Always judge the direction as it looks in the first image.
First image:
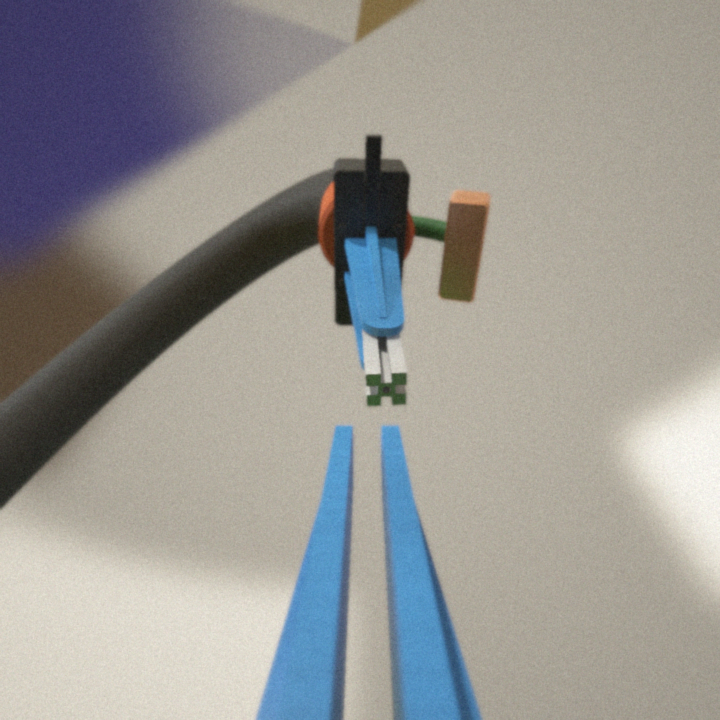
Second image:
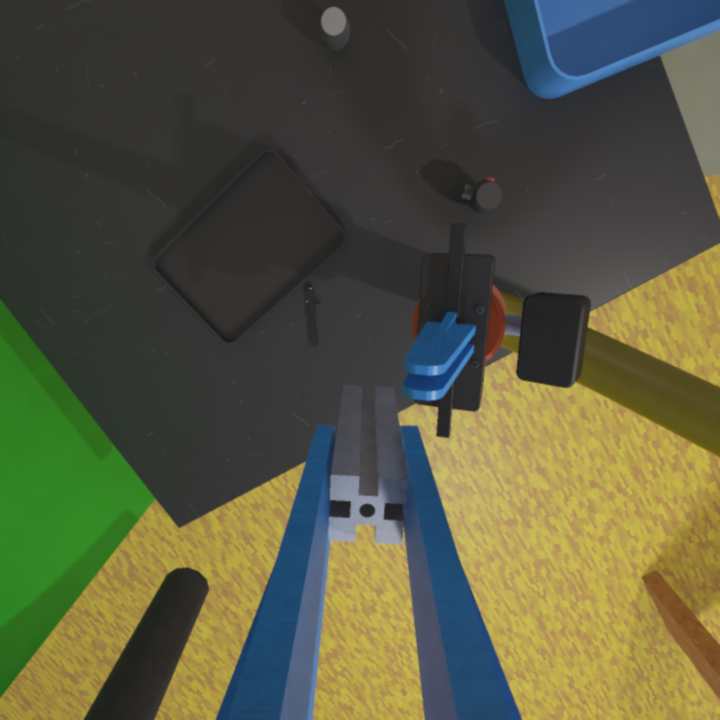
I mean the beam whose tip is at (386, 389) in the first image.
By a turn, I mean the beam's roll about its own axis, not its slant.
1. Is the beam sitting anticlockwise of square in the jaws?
Yes
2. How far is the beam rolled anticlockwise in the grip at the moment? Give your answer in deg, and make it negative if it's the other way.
+4
